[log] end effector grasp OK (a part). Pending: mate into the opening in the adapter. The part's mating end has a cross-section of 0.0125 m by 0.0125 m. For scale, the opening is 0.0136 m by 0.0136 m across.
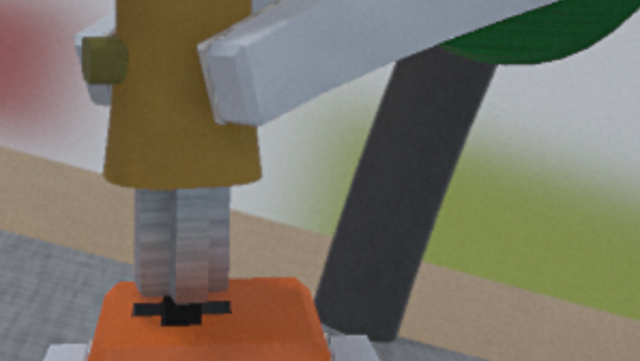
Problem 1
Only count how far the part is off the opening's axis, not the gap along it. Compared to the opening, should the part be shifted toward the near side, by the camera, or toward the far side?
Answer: Toward the near side, 2 mm.

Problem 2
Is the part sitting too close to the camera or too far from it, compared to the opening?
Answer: Too far

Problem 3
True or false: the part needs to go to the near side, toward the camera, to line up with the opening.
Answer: True

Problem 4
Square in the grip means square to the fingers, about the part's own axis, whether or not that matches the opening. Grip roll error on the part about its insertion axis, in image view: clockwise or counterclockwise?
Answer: clockwise

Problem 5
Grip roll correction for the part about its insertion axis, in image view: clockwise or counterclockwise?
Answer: counterclockwise

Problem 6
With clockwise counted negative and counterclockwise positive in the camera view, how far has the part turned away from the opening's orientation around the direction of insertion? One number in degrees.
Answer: +14°

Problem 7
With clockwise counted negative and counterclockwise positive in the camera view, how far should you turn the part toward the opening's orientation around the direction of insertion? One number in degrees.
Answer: -14°

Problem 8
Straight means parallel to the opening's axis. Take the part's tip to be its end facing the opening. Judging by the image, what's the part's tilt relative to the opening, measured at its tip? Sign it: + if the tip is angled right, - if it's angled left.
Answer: -2°

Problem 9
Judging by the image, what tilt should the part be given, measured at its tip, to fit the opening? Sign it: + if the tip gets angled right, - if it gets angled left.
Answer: 2°

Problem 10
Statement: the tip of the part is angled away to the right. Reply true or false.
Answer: false
